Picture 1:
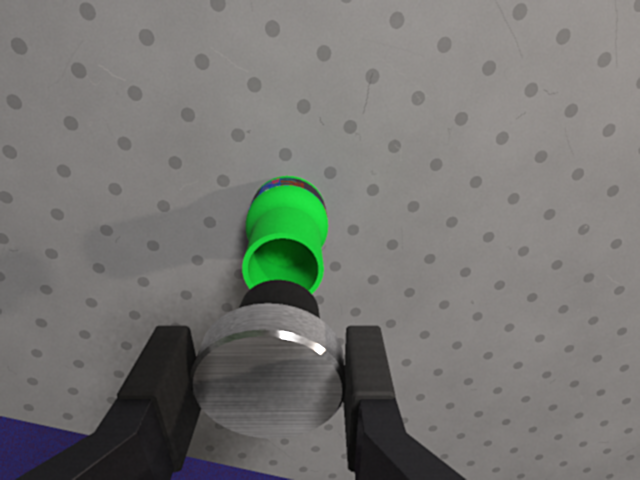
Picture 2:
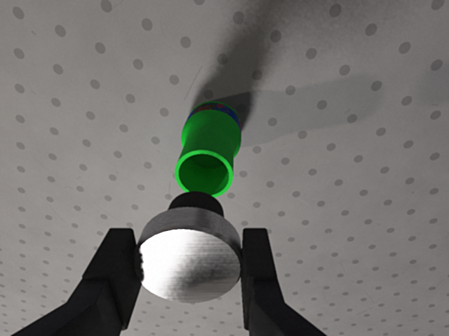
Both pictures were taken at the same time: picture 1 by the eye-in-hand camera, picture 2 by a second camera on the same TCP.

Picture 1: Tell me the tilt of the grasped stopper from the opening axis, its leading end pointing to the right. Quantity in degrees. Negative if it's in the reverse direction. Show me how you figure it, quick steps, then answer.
Leading end at (279,311)
20 mm back along its center line: (272,362)
If it were straight, that would be at (275,358)
The difference has a component of 3.1 px to the left
At about 3.88 px/mm, that's 3.1 / 3.88 = 0.8 mm
Its tail end leans asin(0.8 / 20) = 2° that way, so its leading end points to the right
Answer: 2

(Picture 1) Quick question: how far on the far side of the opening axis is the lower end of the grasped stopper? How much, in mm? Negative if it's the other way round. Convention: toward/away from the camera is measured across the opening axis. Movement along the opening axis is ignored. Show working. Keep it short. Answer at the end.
Picture 1: leading end at (279,311), opening at (283,270)
Picture 2: leading end at (196,214), opening at (203,175)
Let g be the gap along the axis, d the offset away from picture 1's camera, and s the offset to the right in picture 1
s ≈ 0.0 mm
In picture 1 it looks 12.9 mm out along the axis: 0.49 g + 0.87 d = 12.9
In picture 2 it looks 17.1 mm out along the axis: 0.57 g - 0.82 d + 0.08 s = 17.1
Solving: g = 28.4 mm, d = -1.1 mm
Answer: -1.1

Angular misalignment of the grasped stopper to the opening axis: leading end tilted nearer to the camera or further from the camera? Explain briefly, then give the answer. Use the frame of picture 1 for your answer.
Leading end at (279,311)
20 mm back along its center line: (272,362)
If it were straight, that would be at (275,358)
The difference has a component of 4.4 px further from the camera
At about 3.0 px/mm, that's 4.4 / 3.0 = 1.5 mm
Its tail end leans asin(1.5 / 20) = 4° that way, so its leading end points nearer to the camera
Answer: Nearer
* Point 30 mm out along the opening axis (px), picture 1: (279,318)
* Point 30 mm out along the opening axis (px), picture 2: (195,215)
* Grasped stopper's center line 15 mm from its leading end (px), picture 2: (192,239)
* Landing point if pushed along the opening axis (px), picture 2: (203,177)
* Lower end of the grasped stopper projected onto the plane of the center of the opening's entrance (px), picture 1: (283,267)
